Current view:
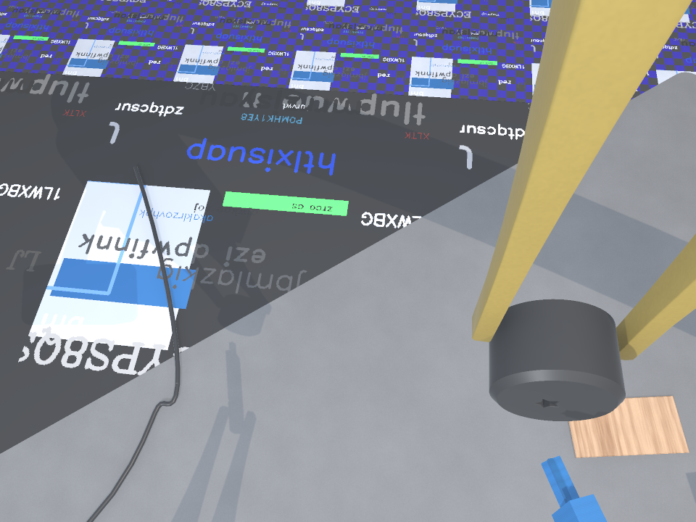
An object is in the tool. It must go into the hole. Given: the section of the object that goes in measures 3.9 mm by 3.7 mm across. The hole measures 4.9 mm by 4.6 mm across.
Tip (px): [551, 459]

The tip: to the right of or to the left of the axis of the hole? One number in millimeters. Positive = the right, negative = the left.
+0.1

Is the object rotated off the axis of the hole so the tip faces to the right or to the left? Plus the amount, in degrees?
21.7° left

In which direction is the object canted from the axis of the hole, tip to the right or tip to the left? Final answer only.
Left
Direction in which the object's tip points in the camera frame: [-0.23, -0.76, 0.60]
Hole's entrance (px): [547, 404]

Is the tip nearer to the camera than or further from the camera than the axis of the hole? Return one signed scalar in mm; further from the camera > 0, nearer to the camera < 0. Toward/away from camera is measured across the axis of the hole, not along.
-0.2
